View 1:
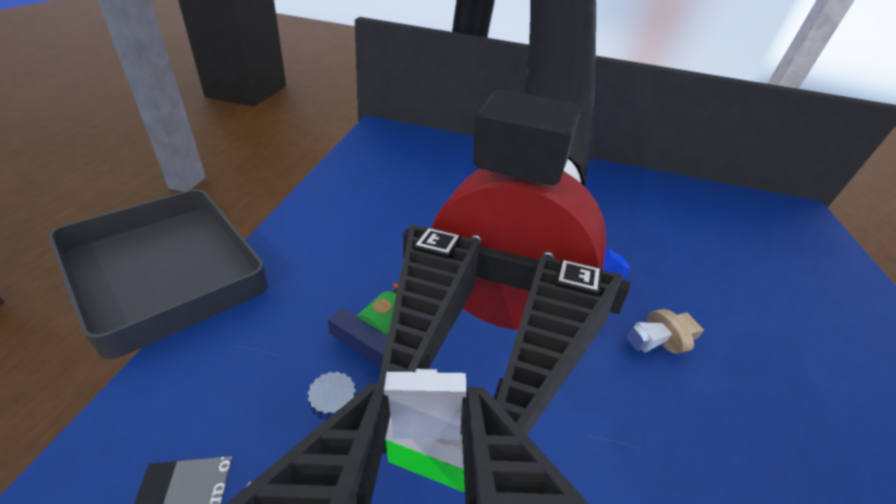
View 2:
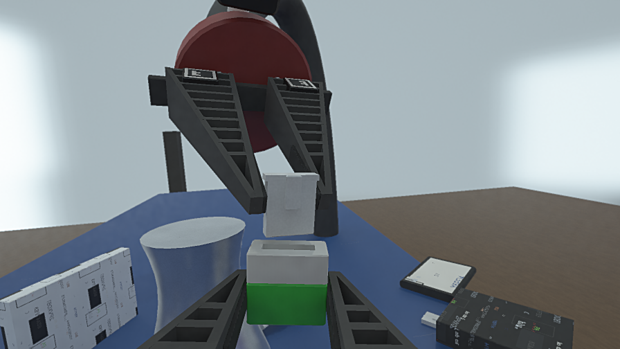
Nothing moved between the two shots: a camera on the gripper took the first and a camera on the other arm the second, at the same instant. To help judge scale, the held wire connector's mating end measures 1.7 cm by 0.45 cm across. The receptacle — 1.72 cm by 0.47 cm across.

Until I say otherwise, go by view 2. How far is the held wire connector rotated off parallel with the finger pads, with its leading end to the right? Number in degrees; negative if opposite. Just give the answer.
-1

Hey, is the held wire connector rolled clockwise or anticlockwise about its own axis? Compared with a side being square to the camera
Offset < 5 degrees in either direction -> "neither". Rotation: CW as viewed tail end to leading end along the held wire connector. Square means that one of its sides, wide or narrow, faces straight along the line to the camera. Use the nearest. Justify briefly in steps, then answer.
Across its leading end, its midline runs from [264, 235] to [311, 231]
Square to the camera, that would run from [263, 232] to [312, 234]
So it's rolled about 18° anticlockwise
So: anticlockwise

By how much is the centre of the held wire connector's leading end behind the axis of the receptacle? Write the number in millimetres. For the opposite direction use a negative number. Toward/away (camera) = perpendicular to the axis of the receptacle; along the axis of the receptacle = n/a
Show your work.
View 2: leading end at [288, 233], receptacle at [288, 246]
View 1: leading end at [426, 431], receptacle at [434, 416]
Let g be the gap along the axis, d the offset away from view 2's camera, and s the offset to the right in view 2
s ≈ -0.2 mm
In view 2 it looks 4.5 mm out along the axis: 0.93 g + 0.36 d = 4.5
In view 1 it looks -3.8 mm out along the axis: 0.51 g - 0.82 d + 0.28 s = -3.8
Solving: g = 2.5 mm, d = 6.1 mm
So: 6.1

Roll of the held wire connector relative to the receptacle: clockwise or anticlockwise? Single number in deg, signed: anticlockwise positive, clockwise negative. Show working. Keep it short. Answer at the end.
Across its leading end, its midline runs from [264, 235] to [311, 231]
Matched to the receptacle, that would run from [263, 232] to [312, 234]
So it's rolled about 20° anticlockwise
So: 20

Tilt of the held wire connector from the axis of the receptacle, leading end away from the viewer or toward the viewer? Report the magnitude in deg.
2 degrees away

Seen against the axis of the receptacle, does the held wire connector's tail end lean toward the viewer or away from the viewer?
toward
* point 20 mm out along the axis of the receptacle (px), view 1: [434, 371]
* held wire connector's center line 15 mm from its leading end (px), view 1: [426, 397]
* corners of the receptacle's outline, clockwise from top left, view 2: [263, 243], [314, 244], [315, 250], [261, 249]
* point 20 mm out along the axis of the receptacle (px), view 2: [290, 186]
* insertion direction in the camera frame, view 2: [-0.03, 0.99, 0.14]
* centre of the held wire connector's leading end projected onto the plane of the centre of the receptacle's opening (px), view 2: [288, 240]
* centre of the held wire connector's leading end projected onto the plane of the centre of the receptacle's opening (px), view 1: [426, 436]
